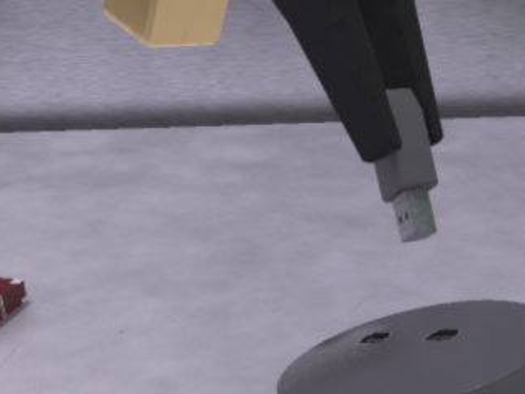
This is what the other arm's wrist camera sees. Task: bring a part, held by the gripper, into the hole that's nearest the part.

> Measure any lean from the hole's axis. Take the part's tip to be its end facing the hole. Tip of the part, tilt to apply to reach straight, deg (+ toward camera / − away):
-24°
